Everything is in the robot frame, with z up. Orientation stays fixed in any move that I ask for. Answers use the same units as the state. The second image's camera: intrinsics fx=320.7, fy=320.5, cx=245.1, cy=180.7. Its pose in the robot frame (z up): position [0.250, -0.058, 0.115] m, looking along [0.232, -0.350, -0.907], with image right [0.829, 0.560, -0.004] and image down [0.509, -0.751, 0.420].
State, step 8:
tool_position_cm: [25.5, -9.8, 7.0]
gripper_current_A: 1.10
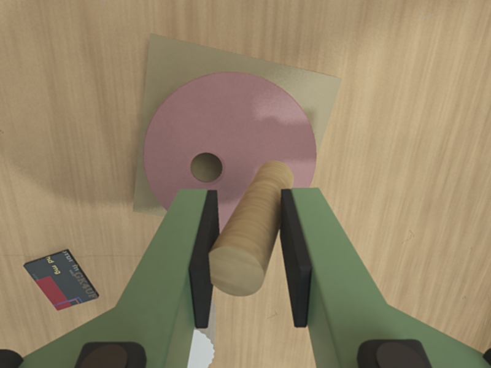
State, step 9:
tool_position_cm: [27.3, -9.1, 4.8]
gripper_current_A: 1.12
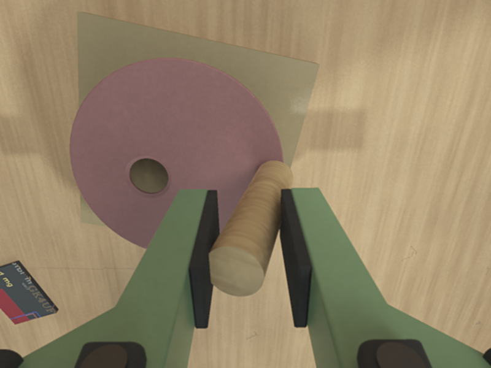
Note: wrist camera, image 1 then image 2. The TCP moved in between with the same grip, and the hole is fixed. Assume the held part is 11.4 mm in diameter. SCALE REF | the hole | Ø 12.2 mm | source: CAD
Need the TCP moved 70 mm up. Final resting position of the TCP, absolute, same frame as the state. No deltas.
[27.3, -9.1, 11.8]

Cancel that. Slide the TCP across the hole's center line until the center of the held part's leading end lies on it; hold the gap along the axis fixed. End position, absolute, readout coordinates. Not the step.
[24.1, -11.4, 4.8]

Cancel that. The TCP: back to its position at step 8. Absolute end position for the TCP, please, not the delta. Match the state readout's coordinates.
[25.5, -9.8, 7.0]
